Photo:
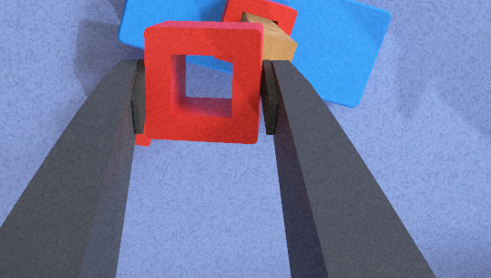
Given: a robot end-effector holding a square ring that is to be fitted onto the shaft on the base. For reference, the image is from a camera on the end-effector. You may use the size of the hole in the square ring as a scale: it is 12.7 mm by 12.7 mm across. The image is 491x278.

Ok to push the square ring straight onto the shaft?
Not yet. Swing the square ring's tail end 8 deg right and 2 deg down in the image, pivoting on its leading end. Twist it 16 deg clockwise, as seen from its tail end. Move the square ring 15.5 mm right and 1.0 mm up in the image. Then guide it straight on.
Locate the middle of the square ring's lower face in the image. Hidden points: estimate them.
(212, 71)
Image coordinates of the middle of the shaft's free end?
(270, 58)
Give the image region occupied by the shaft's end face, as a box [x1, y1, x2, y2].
[244, 32, 297, 83]
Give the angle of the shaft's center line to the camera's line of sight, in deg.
13 deg
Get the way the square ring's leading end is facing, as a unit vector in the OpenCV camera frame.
[0.13, -0.21, 0.97]
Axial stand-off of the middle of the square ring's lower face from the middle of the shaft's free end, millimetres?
Can't tell exactly when looking along the axis: about 4 to 18 mm. A side view would settle it.
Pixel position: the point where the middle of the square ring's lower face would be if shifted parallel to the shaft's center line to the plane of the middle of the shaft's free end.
(211, 62)
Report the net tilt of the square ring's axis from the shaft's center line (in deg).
8 deg
